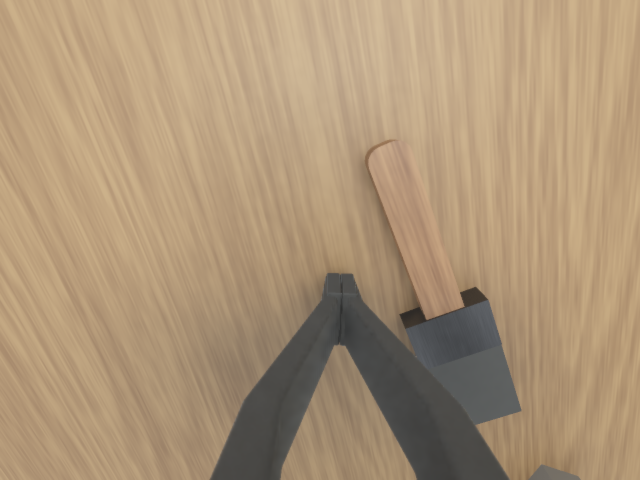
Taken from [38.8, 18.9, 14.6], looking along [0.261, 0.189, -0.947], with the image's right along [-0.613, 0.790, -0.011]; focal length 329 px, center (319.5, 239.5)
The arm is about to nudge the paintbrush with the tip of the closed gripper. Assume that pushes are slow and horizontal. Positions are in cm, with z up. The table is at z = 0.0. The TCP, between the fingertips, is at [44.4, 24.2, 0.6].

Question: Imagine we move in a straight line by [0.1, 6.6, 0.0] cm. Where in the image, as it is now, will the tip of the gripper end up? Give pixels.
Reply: [436, 369]

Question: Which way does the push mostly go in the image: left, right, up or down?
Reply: right

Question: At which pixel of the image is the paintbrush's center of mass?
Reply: [444, 316]

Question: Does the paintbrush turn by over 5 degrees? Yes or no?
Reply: Yes

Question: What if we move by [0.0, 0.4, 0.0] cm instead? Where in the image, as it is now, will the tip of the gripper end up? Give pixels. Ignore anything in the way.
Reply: [344, 301]

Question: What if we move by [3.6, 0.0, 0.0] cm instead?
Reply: [293, 347]
